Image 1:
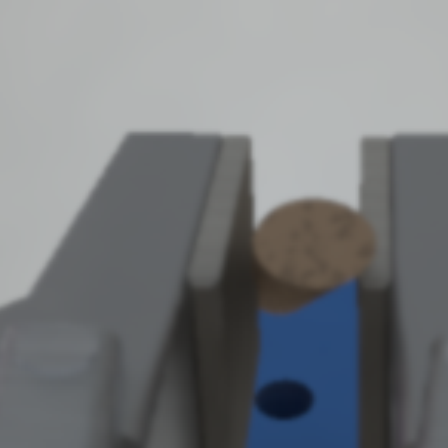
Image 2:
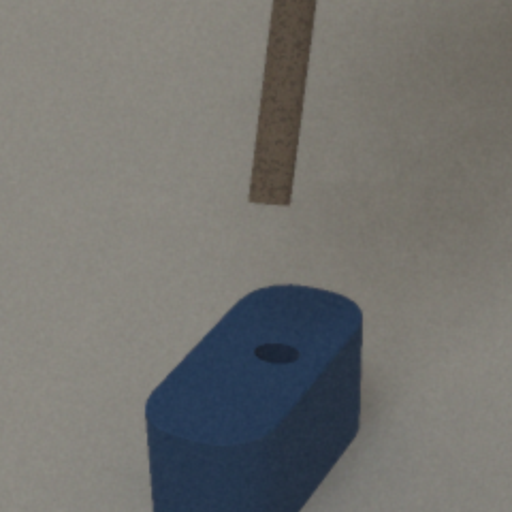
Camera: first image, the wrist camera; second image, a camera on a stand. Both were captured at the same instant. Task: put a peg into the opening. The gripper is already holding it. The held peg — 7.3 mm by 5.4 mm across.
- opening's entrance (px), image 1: (284, 399)
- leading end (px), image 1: (278, 292)
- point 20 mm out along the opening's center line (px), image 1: (275, 331)
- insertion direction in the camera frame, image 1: [0.00, 0.72, 0.70]
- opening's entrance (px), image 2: (277, 353)
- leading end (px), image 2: (268, 204)
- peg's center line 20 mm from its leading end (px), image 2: (284, 80)
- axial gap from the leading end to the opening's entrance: 29.3 mm
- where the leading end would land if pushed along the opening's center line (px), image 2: (271, 352)
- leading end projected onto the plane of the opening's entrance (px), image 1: (292, 398)
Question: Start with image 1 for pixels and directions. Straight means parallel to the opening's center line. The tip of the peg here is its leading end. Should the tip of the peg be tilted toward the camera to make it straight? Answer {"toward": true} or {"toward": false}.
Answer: {"toward": true}
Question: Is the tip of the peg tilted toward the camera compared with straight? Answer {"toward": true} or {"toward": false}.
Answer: {"toward": false}
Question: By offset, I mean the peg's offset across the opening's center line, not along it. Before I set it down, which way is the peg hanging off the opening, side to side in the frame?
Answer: Right
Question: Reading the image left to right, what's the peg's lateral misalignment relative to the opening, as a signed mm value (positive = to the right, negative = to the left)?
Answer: +1.1 mm
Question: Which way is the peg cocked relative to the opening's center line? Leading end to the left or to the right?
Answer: left
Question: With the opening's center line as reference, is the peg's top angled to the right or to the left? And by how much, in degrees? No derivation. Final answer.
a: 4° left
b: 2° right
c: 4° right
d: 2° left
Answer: b
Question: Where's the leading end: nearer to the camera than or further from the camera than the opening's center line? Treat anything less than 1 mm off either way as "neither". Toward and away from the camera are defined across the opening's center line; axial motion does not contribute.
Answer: neither
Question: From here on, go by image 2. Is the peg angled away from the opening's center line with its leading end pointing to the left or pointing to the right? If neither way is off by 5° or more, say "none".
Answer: left
